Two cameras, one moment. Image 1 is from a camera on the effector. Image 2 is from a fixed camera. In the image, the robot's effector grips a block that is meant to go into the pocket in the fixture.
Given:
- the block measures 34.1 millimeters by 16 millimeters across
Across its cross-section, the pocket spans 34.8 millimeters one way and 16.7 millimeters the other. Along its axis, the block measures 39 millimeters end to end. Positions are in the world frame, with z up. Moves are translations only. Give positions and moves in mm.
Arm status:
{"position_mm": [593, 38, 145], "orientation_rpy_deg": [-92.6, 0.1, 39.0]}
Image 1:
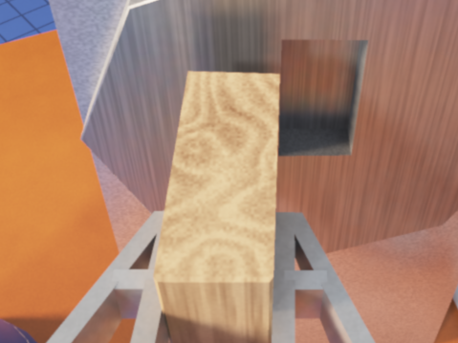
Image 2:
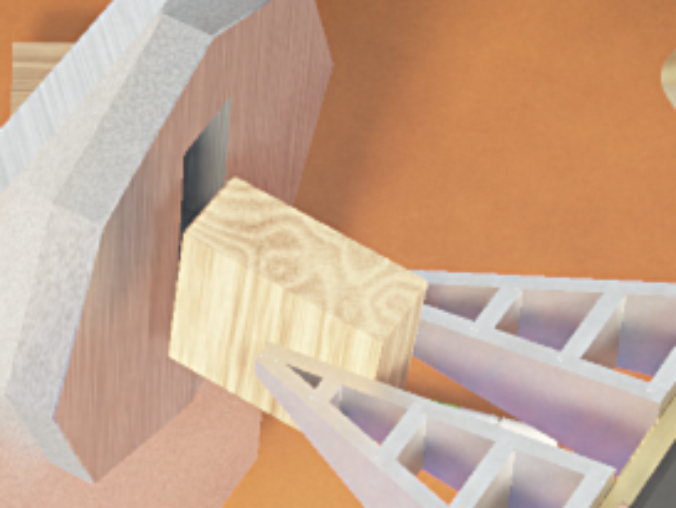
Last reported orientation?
[-92.6, 0.1, 39.0]
